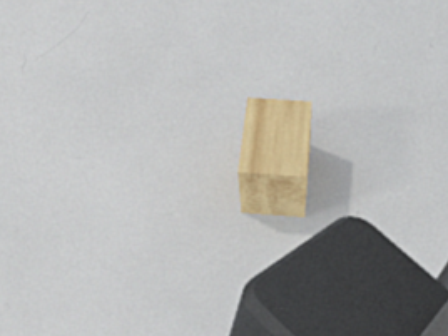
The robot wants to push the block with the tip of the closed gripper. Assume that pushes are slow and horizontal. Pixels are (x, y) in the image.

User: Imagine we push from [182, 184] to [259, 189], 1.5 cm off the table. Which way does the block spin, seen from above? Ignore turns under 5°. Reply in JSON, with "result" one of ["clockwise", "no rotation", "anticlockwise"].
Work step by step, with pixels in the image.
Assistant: In the image, it goes mostly right.
The center of mass is at [276, 157].
The push's line passes below the center of mass.
Pushing right, below the center of mass, turns it counterclockwise.
Answer: {"result": "anticlockwise"}
